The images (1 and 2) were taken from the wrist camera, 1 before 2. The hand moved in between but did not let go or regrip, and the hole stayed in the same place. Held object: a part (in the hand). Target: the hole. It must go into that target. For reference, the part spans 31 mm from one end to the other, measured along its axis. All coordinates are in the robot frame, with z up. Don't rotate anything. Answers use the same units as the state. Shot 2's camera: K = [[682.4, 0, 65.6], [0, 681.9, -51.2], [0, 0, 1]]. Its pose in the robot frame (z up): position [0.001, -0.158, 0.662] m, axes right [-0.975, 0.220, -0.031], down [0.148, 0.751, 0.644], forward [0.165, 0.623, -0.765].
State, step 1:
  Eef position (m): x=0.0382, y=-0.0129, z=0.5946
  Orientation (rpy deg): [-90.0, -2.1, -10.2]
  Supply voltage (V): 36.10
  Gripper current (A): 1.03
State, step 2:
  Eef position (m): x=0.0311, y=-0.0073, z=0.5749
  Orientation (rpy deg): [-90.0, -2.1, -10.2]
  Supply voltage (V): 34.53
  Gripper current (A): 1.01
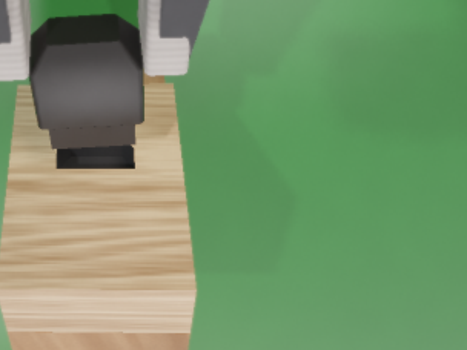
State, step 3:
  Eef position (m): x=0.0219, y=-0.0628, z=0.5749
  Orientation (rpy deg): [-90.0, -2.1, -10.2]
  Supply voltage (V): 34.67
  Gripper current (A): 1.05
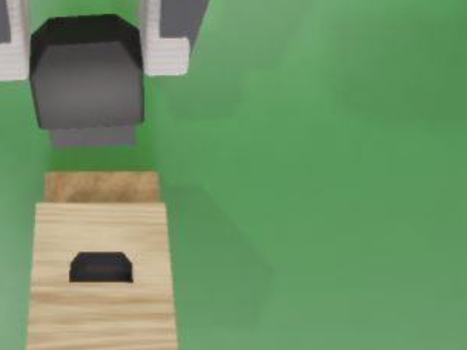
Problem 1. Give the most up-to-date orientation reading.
[-90.0, -2.1, -10.2]

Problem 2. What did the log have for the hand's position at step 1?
x=0.0382, y=-0.0129, z=0.5946

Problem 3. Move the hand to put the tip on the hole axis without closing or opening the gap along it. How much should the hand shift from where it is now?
x=-0.0001, y=0.0000, z=-0.0037

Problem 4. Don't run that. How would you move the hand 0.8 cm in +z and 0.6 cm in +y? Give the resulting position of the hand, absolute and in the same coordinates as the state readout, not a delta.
x=0.0219, y=-0.0568, z=0.5829
